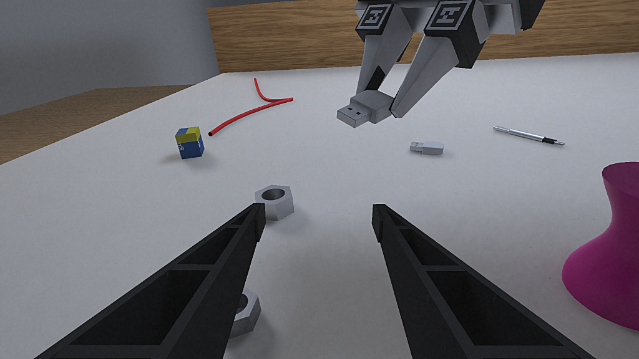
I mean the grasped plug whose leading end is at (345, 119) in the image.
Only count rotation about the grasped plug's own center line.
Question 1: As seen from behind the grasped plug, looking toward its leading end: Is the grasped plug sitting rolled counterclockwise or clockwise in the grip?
counterclockwise
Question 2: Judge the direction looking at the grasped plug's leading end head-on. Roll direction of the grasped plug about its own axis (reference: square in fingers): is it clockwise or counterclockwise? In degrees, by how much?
clockwise, 13°
